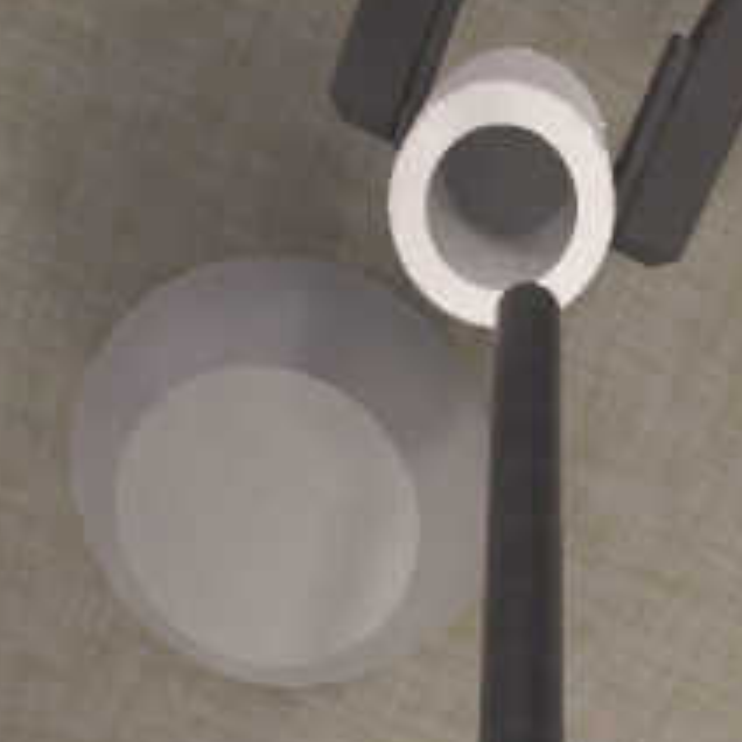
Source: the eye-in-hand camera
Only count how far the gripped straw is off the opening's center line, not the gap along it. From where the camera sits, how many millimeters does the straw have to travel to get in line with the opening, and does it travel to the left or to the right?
3 mm, to the left
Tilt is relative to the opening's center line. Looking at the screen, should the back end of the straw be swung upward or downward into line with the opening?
upward
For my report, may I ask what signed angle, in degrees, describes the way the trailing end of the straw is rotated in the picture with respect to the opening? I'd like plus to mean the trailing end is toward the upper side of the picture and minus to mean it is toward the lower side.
-15°
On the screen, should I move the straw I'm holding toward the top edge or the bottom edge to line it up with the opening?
top
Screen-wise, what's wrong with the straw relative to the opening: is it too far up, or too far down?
It's too far down on the screen.
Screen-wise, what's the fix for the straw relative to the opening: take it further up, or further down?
Take it further up on the screen.
